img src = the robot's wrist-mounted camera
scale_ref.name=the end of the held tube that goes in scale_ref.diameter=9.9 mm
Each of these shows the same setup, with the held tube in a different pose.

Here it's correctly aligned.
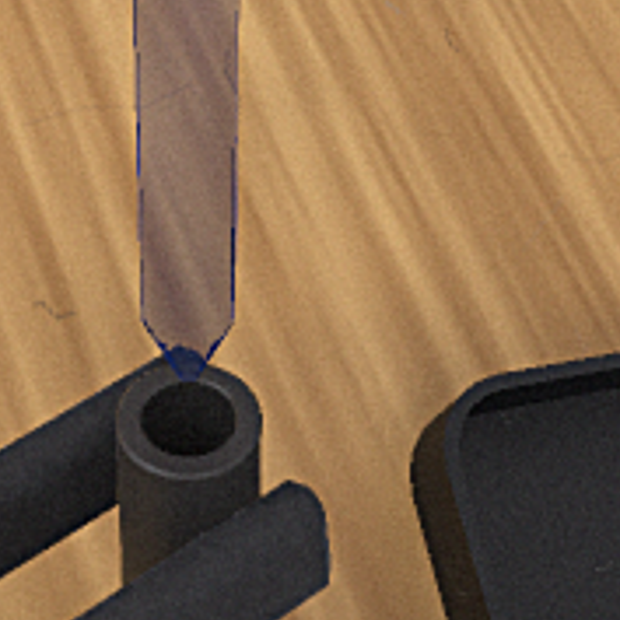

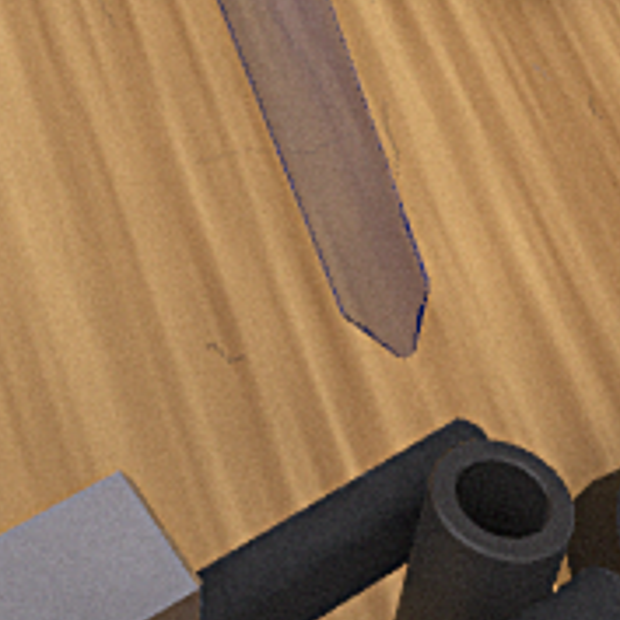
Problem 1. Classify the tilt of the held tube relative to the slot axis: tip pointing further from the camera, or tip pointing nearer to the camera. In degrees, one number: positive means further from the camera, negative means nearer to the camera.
9

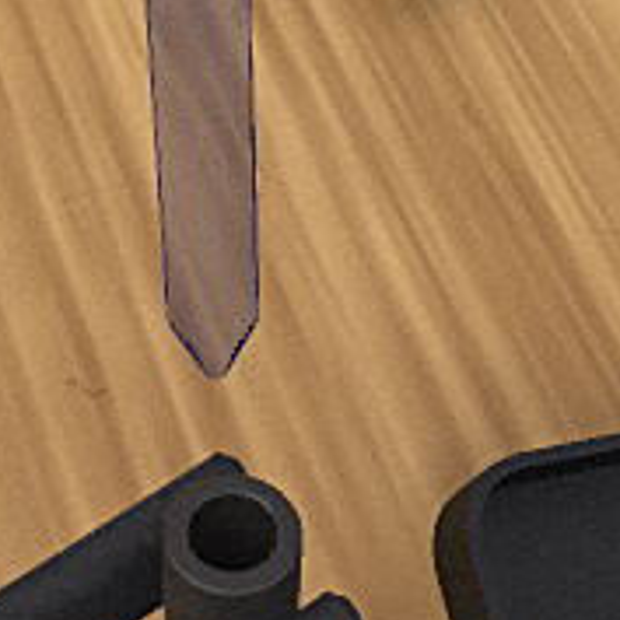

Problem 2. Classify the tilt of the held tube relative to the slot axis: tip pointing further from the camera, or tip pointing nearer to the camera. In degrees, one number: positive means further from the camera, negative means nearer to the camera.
0

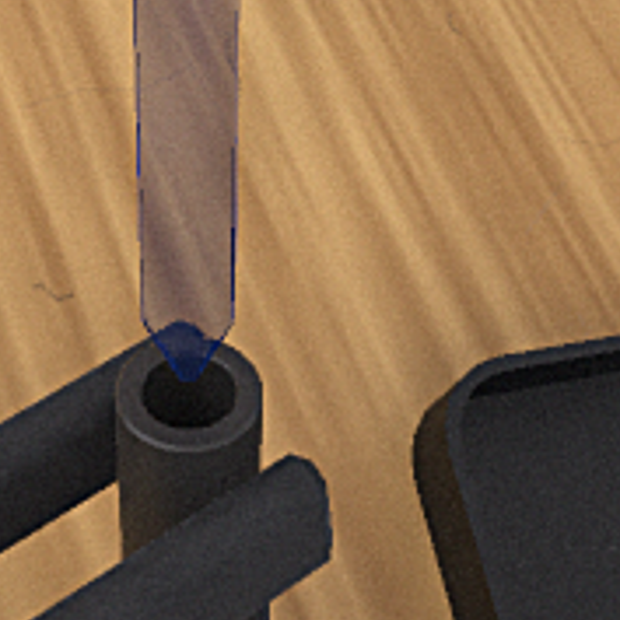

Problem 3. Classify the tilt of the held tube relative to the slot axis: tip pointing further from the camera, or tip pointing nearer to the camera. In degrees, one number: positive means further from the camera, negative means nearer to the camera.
0

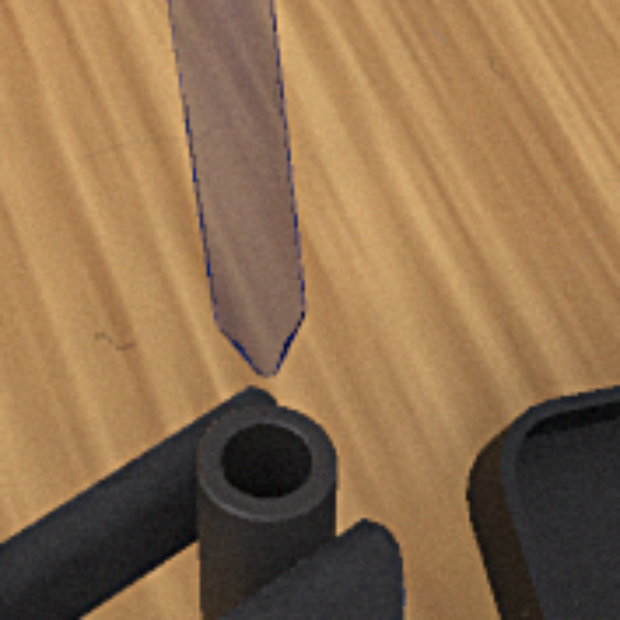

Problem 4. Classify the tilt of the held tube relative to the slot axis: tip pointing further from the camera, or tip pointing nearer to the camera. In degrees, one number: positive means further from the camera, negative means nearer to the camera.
0

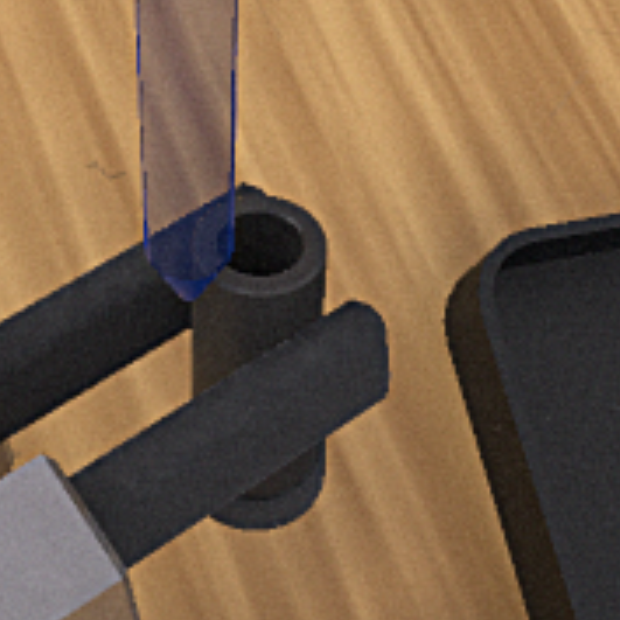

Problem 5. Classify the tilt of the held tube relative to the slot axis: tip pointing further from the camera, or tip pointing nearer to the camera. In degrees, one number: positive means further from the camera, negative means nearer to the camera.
7

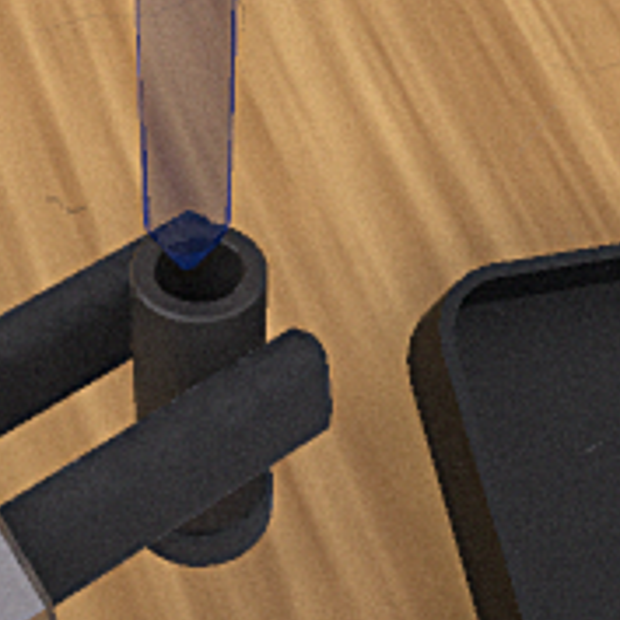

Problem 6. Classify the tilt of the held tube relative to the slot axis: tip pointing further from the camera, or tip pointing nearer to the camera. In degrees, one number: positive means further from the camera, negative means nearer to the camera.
13

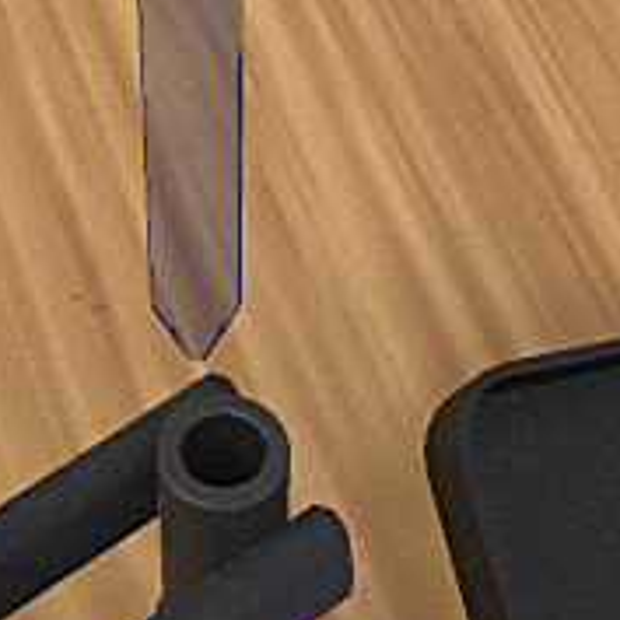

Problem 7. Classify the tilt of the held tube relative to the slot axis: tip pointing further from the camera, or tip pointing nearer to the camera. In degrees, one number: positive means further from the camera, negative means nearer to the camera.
-1
